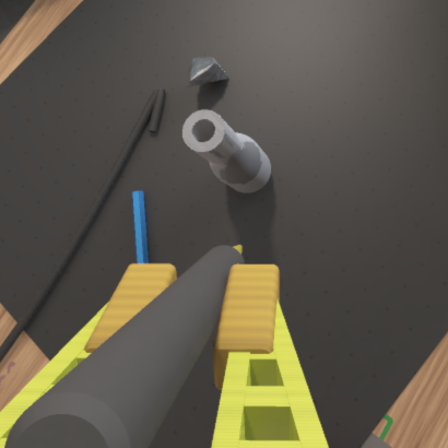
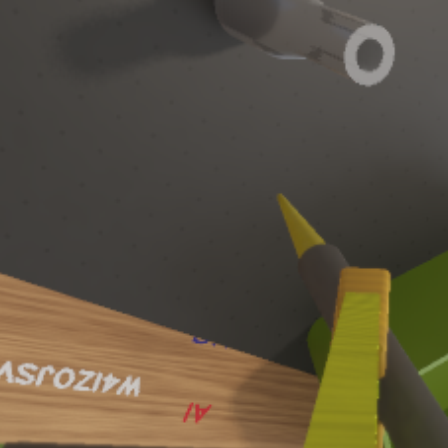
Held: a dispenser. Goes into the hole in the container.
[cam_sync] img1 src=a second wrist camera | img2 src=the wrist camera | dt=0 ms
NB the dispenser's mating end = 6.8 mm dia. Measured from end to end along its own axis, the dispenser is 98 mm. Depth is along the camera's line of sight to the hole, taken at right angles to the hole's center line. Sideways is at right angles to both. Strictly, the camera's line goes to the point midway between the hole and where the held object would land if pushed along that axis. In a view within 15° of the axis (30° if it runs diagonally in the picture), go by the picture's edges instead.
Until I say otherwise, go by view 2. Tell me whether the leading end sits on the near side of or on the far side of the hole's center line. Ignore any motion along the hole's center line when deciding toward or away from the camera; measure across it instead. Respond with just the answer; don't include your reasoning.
Near side

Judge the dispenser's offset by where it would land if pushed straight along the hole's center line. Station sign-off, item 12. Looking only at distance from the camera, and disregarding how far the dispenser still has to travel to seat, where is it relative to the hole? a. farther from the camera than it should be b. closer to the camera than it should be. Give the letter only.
b

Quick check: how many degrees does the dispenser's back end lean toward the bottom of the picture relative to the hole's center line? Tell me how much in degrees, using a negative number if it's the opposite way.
11

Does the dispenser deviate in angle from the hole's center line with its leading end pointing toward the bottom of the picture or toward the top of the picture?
Up

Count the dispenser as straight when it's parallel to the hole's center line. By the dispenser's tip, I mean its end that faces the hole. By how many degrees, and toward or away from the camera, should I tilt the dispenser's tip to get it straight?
5 degrees, toward the camera.

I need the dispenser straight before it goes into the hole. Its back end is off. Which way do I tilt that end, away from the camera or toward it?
Away from the camera.

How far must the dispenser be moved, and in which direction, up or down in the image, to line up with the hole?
38 mm up

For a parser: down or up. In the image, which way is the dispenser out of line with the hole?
down
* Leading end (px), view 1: (239, 247)
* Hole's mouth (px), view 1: (203, 130)
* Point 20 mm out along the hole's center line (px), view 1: (183, 113)
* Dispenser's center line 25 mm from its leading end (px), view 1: (225, 265)
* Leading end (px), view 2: (279, 196)
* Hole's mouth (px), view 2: (369, 55)
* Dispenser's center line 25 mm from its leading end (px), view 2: (316, 257)
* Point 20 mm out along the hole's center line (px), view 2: (415, 74)
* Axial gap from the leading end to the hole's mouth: 24 mm
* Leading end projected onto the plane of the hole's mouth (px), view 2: (236, 162)
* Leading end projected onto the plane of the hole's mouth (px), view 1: (256, 249)
